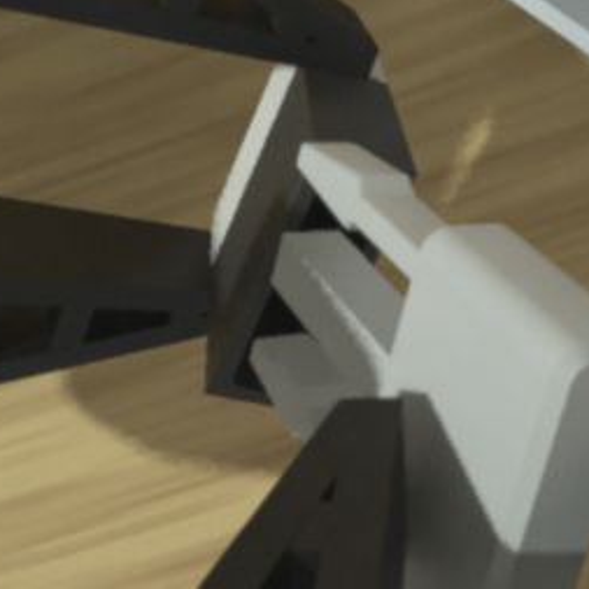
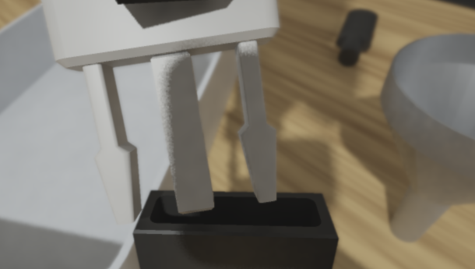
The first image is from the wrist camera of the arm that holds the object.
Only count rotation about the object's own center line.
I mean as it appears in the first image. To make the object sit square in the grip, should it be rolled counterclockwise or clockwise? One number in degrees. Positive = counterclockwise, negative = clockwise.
+19
